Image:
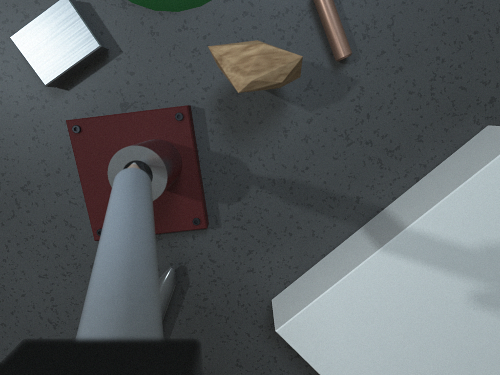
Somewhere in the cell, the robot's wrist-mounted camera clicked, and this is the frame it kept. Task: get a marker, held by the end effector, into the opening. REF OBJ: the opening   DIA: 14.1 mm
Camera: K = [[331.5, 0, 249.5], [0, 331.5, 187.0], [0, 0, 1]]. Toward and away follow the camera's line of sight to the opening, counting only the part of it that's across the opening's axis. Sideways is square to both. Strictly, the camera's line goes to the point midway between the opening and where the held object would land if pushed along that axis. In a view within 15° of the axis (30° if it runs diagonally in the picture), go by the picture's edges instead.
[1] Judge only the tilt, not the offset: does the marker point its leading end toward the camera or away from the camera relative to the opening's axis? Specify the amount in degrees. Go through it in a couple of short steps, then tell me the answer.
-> Leading end at [134, 163]
50 mm back along its center line: [131, 206]
If it were straight, that would be at [79, 189]
The difference has a component of 30.9 px toward the camera
At about 3.04 px/mm, that's 30.9 / 3.04 = 10.2 mm
Its tail end leans asin(10.2 / 50) = 12° that way, so its leading end points away from the camera
=> away, 12°
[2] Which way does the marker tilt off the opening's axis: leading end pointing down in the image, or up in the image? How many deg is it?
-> up, 14°
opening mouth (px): [137, 175]
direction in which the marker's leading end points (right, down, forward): [-0.29, -0.34, 0.90]
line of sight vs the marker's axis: 16°
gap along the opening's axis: 1.7 mm
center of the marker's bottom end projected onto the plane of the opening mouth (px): [135, 163]
